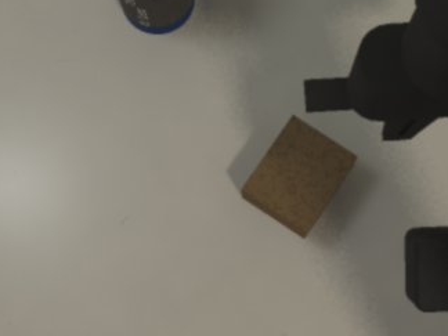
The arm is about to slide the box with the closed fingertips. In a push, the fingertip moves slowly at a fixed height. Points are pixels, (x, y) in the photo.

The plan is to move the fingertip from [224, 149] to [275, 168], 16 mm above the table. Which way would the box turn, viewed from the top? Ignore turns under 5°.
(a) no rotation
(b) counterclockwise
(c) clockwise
a
